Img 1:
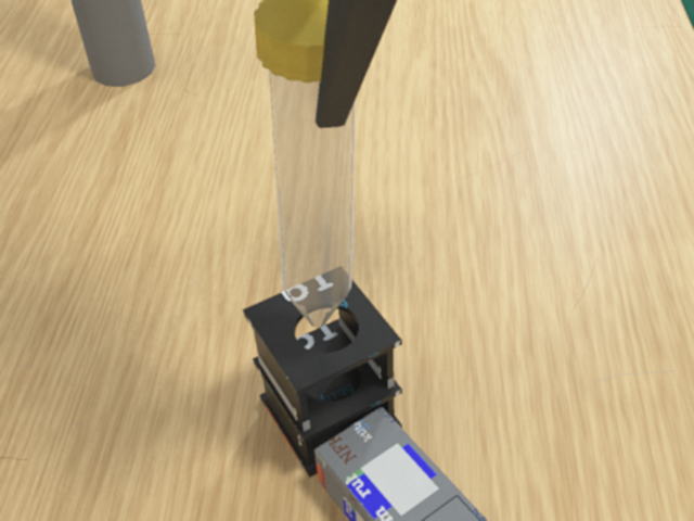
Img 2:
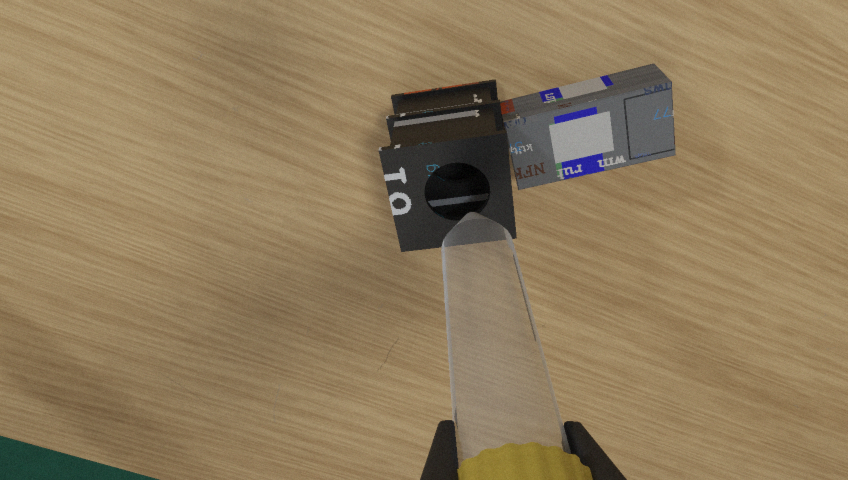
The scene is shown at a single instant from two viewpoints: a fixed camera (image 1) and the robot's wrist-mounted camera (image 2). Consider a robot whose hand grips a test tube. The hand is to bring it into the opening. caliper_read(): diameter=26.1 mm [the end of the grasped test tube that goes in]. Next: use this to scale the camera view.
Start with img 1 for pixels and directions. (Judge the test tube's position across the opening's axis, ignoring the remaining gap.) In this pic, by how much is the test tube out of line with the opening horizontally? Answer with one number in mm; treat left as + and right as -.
+3 mm
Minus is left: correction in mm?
3 mm
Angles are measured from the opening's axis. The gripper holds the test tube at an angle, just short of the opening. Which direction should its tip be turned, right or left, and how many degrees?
Right, 3 degrees
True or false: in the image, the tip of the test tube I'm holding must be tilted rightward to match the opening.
True
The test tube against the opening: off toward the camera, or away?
toward the camera
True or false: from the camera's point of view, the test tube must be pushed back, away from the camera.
True
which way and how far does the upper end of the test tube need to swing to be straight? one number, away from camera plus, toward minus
+2°
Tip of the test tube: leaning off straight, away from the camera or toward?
Away
